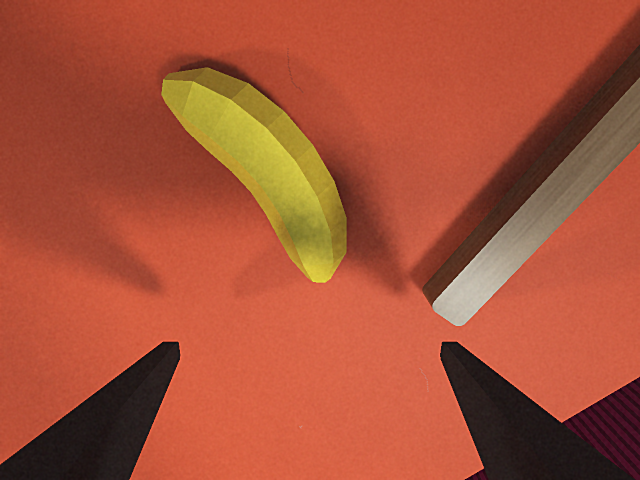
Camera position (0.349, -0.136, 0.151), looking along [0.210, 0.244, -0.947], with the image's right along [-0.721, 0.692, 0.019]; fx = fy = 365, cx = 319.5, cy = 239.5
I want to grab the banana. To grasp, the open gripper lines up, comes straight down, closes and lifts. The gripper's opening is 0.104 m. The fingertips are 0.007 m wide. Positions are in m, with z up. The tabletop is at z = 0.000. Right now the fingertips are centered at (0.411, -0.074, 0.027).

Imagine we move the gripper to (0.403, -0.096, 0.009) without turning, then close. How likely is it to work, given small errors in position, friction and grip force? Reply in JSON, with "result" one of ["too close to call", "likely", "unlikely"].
{"result": "unlikely"}
